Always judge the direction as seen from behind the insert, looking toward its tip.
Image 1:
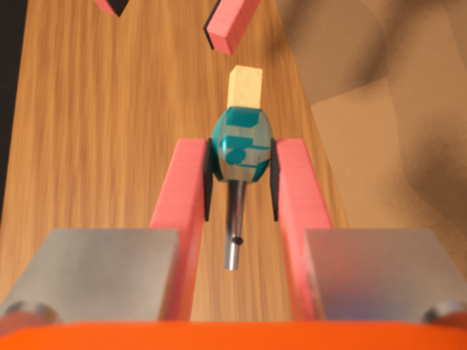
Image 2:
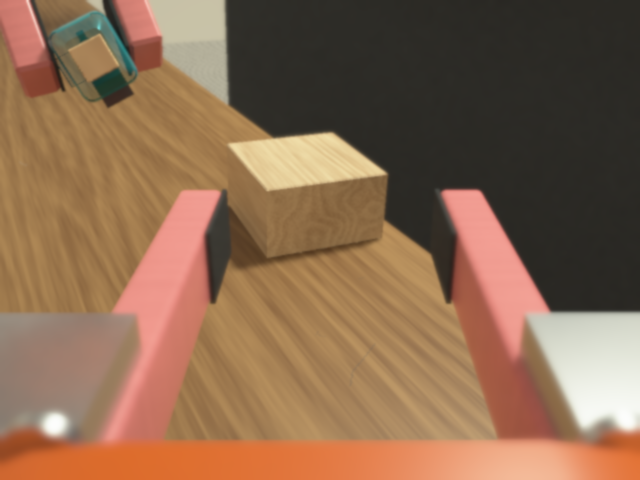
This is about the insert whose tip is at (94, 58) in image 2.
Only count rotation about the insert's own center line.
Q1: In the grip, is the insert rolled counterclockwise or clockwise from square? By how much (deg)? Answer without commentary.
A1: 14° clockwise
